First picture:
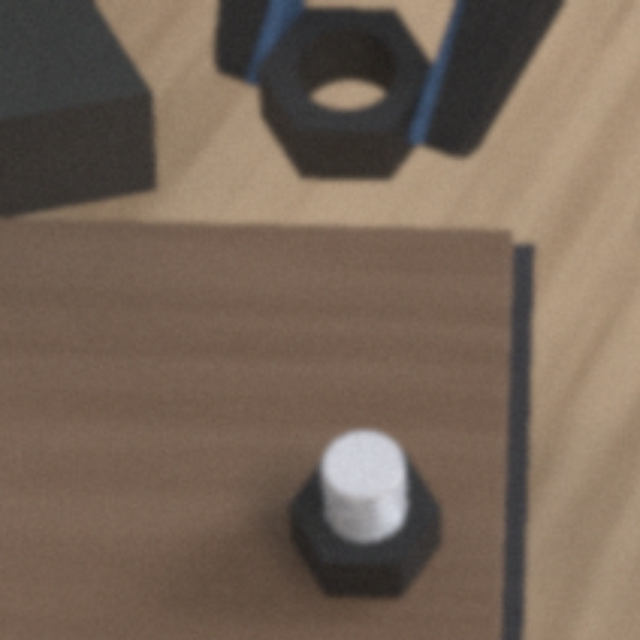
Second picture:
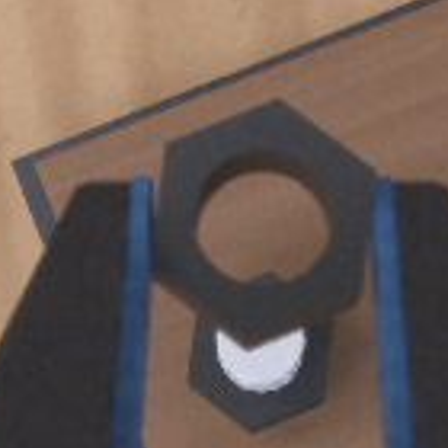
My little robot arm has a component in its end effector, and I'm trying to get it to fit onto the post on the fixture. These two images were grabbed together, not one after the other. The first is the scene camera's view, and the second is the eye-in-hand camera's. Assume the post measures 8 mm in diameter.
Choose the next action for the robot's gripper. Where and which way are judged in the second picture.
It's lined up and straight, so slide it straight on.
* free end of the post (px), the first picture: (362, 464)
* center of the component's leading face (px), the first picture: (349, 121)
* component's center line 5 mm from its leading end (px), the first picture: (347, 82)
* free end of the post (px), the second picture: (261, 339)
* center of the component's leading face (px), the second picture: (262, 236)
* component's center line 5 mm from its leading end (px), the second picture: (262, 222)
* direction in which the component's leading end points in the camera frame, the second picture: [0.00, 0.25, 0.97]
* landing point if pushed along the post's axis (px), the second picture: (261, 339)
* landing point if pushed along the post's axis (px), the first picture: (362, 464)
